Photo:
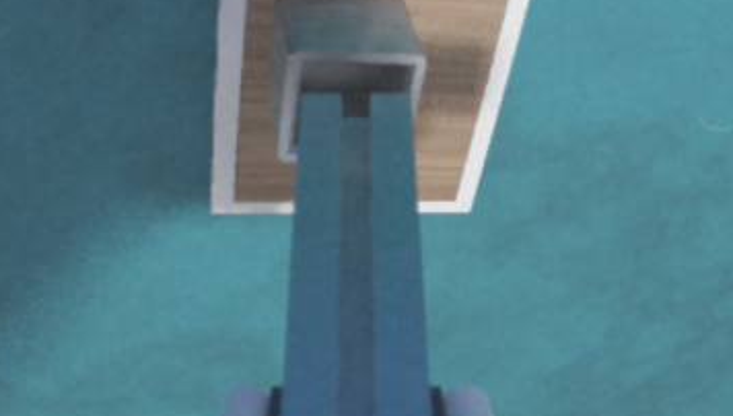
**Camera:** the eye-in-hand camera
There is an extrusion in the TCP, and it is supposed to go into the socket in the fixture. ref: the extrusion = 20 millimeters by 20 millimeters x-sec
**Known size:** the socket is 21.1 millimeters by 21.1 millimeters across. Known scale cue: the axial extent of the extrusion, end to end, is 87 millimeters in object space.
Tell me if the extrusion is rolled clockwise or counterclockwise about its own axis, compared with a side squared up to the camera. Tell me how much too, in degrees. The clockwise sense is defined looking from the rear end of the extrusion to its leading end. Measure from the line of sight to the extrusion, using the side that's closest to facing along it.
0 deg
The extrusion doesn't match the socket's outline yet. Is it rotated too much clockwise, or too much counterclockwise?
It's rotated too much counterclockwise.
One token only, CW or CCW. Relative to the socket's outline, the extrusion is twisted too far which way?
CCW
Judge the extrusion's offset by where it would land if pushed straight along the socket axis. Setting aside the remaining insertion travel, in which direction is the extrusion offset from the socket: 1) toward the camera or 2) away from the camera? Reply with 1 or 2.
1
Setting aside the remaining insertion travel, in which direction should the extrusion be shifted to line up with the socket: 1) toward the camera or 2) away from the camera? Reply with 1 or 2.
2
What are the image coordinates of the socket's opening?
(350, 110)
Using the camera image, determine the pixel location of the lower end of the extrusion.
(356, 135)
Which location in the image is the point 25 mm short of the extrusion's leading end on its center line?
(356, 230)
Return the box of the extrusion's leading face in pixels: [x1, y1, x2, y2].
[301, 93, 411, 174]
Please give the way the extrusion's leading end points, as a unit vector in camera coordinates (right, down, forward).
[0.00, -0.73, 0.68]
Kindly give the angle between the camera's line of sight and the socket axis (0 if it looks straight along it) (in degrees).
39
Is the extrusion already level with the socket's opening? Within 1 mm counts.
no
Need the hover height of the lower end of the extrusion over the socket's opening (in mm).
13
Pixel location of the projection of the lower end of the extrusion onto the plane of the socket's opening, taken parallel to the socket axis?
(347, 95)
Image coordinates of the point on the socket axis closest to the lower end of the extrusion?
(359, 150)
